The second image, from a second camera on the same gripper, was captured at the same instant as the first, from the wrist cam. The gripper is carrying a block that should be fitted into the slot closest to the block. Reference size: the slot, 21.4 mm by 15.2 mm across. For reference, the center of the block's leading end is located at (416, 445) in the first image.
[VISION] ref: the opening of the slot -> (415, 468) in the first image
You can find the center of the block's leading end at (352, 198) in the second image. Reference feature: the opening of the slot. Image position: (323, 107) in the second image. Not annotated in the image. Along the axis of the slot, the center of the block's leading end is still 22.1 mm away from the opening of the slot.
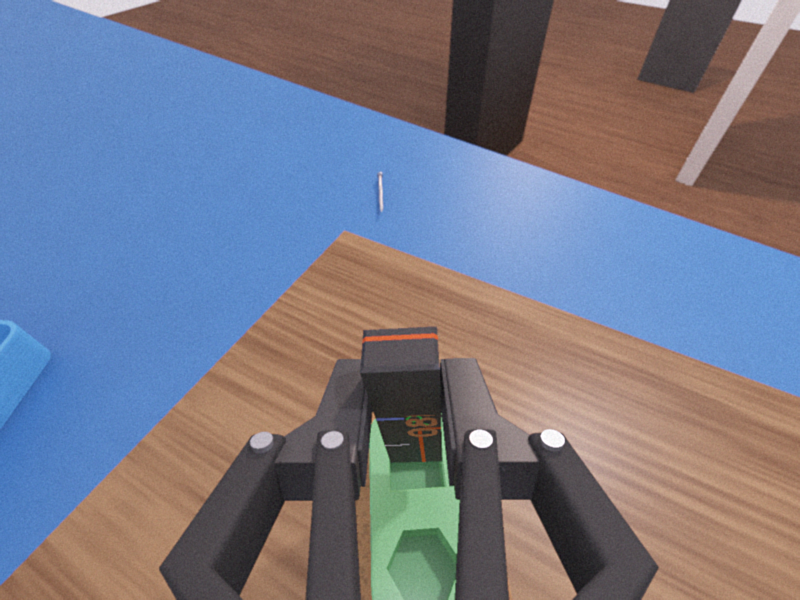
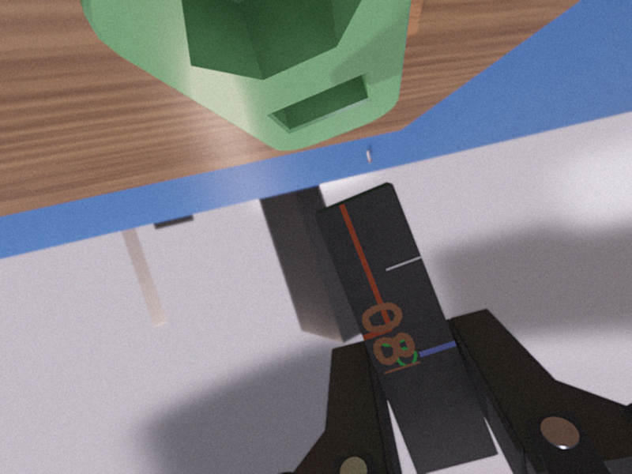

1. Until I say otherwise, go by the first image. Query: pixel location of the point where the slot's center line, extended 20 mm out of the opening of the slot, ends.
(416, 450)

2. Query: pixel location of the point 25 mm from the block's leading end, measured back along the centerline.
(411, 417)

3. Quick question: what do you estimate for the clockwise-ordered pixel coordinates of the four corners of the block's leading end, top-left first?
(393, 432), (438, 431), (439, 459), (393, 460)

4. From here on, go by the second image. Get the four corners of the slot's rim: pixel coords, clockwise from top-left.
(270, 114), (365, 74), (369, 100), (290, 132)

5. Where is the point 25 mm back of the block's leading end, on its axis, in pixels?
(390, 295)

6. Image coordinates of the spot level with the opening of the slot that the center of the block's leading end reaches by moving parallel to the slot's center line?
(324, 108)

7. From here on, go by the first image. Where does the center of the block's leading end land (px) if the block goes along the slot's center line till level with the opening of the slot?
(415, 466)

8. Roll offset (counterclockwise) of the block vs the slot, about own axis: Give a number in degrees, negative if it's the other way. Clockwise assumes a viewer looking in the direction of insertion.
-4

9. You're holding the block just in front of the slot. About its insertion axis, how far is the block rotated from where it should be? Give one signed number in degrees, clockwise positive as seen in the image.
+4°

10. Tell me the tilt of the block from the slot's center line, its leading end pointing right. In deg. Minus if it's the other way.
4

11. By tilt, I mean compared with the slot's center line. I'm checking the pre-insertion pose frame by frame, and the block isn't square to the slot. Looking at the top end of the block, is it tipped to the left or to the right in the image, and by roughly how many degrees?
To the left, about 4°

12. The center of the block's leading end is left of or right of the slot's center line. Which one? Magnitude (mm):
0 mm

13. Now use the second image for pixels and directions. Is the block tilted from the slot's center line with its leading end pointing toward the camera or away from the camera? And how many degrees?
away, 1°
